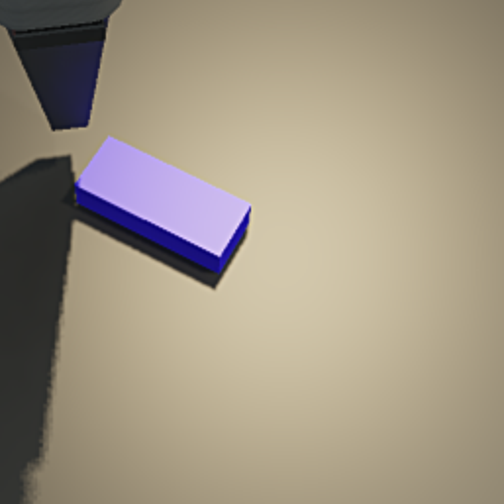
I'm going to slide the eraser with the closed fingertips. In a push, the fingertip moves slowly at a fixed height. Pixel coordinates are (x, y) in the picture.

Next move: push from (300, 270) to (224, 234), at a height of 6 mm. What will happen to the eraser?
It slides along with almost no turn.
